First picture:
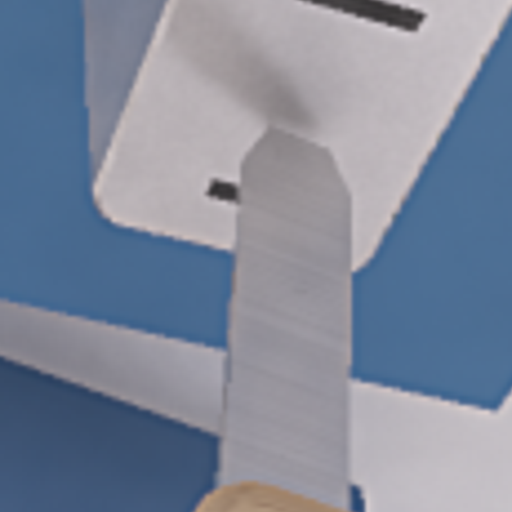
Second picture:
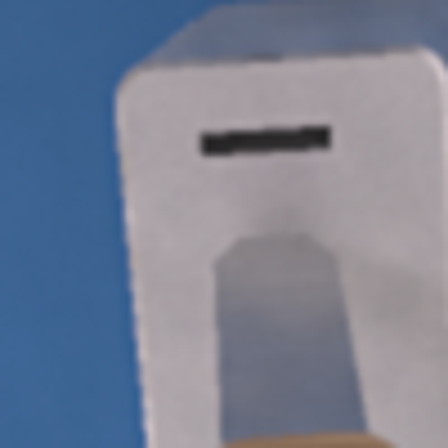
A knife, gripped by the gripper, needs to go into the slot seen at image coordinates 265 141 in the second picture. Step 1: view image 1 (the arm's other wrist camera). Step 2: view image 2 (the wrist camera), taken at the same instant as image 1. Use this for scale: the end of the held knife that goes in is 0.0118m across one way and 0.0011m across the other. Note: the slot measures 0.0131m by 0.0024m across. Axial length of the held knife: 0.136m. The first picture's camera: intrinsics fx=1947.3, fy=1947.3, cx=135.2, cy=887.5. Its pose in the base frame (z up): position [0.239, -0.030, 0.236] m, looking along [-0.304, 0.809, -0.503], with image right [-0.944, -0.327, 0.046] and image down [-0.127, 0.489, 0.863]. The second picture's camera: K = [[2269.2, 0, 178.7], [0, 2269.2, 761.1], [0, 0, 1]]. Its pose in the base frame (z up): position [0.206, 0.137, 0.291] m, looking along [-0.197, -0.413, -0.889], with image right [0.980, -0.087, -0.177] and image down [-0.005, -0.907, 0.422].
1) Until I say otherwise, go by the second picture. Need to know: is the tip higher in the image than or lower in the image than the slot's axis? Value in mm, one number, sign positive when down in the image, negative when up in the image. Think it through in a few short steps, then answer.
Tip at [272, 238], slot at [265, 141]
Gap along the axis ≈ 1.1 mm
Pushed straight in, it lands at [273, 236]
Its miss has a component of 94.5 px down in the image
Scale that way ≈ 10.24 px/mm
Offset = 94.5 / 10.24 = 9.2 mm
So: 9.2

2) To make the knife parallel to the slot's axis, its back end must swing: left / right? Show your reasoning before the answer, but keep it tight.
Tip at [272, 238]
50 mm back along its center line: [294, 435]
If it were straight, that would be at [184, 374]
The difference has a component of 108.8 px right
At about 12.37 px/mm, that's 108.8 / 12.37 = 8.8 mm
Its back end leans asin(8.8 / 50) = 10° that way, so its tip points left
So: left

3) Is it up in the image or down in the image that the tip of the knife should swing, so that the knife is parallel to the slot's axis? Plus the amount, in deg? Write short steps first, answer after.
Tip at [272, 238]
50 mm back along its center line: [294, 435]
If it were straight, that would be at [184, 374]
The difference has a component of 59.0 px down in the image
At about 12.14 px/mm, that's 59.0 / 12.14 = 4.9 mm
Its back end leans asin(4.9 / 50) = 6° that way, so its tip points up in the image
So: 6° down
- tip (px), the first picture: [298, 139]
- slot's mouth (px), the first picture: [265, 201]
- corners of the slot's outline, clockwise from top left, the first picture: [212, 178], [325, 207], [316, 224], [204, 195]
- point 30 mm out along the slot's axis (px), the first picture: [289, 406]
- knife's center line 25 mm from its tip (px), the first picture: [292, 276]
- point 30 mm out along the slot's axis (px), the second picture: [215, 203]
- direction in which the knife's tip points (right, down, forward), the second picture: [0.00, -0.51, 0.86]
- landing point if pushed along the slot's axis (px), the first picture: [297, 132]

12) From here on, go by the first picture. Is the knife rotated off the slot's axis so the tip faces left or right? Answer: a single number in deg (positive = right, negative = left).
5

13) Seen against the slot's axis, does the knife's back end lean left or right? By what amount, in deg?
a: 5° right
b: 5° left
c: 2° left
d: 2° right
b

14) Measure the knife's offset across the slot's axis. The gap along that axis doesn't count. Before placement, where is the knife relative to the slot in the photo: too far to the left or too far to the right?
It's too far to the right.

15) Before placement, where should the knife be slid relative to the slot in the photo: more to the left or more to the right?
It should be slid more to the left.
